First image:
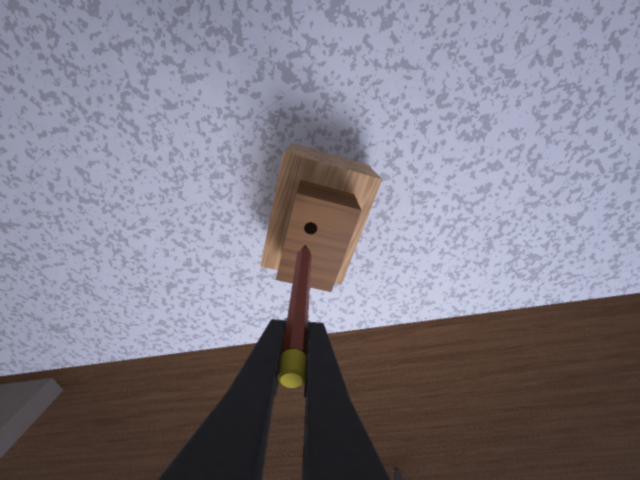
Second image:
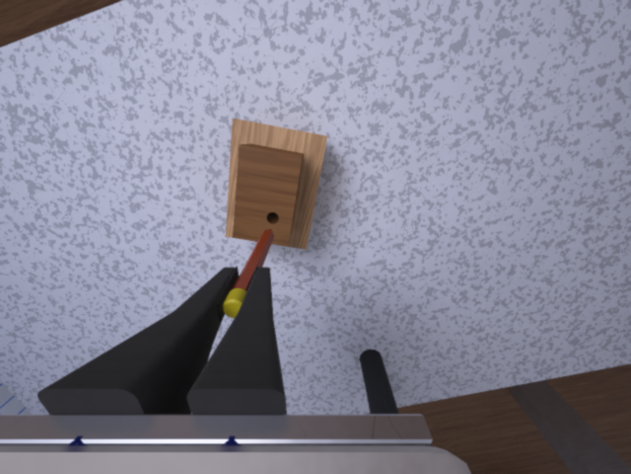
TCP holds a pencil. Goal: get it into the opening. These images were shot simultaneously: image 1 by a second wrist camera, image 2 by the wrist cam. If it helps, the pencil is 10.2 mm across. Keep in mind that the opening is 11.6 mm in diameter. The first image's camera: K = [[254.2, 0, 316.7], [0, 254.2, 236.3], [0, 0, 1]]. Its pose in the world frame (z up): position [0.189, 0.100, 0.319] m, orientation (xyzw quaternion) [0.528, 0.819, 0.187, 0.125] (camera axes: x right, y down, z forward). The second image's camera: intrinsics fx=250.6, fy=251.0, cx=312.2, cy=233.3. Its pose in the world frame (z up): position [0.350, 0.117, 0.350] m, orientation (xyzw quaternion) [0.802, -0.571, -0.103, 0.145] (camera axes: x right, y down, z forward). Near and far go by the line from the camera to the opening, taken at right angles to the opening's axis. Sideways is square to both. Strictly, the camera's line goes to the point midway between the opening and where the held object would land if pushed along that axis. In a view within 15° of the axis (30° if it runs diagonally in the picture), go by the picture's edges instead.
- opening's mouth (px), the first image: (310, 228)
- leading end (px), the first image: (305, 245)
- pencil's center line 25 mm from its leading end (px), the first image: (303, 263)
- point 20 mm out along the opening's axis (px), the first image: (309, 238)
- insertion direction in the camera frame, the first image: [0.01, -0.44, 0.90]
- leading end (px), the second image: (270, 229)
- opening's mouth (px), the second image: (272, 218)
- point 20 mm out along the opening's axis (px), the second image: (269, 224)
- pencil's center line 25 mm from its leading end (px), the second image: (265, 241)
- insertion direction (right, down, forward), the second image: [0.00, -0.35, 0.94]
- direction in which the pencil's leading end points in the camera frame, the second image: [0.00, -0.35, 0.94]
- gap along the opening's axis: 31.9 mm
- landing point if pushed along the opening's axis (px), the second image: (276, 218)
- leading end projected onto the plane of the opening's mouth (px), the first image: (307, 227)

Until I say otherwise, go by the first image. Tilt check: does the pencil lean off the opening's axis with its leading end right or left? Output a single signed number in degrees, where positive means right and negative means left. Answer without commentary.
0
